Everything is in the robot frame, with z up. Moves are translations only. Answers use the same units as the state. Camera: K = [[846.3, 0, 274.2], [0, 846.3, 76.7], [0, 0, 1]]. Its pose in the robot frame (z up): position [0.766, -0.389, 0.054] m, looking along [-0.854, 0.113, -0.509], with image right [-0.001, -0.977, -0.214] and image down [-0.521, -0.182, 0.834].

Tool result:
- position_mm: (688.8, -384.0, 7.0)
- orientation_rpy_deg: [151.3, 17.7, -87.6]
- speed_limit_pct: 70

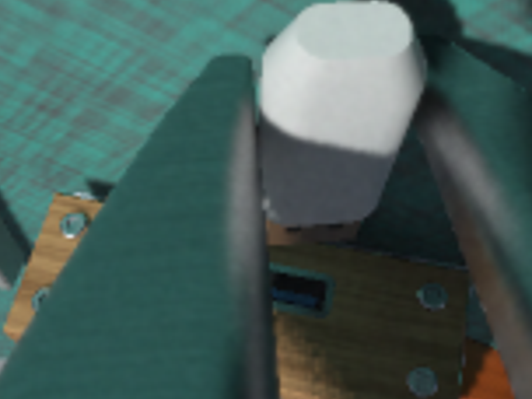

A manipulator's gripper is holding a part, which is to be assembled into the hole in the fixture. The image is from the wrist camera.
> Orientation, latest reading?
[151.3, 17.7, -87.6]

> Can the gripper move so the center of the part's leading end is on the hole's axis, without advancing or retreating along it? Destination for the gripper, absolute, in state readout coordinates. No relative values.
(688.7, -380.6, 8.3)
